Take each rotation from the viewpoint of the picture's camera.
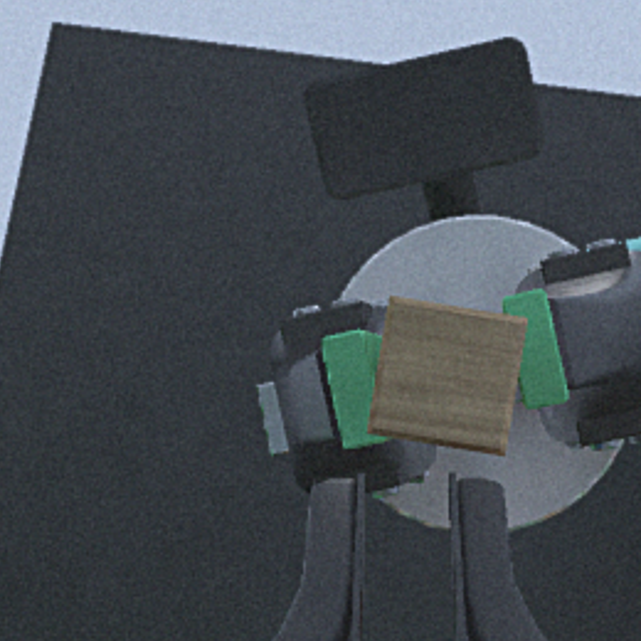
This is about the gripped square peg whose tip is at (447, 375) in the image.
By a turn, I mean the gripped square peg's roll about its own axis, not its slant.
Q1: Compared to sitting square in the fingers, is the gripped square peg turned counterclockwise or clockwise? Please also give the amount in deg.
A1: clockwise, 22 degrees
